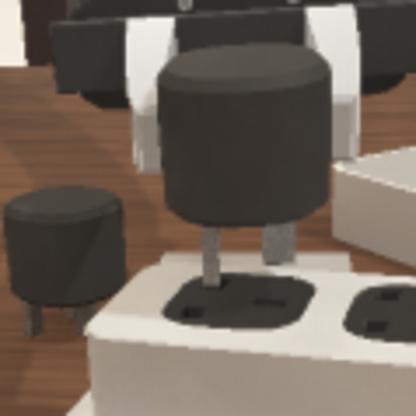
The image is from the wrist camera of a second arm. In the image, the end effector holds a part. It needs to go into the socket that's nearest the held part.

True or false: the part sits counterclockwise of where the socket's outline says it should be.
True.
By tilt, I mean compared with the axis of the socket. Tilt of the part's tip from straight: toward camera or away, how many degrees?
Away, 2.9°
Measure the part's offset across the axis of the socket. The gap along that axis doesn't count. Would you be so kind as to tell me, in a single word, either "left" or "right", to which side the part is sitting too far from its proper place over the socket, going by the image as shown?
right
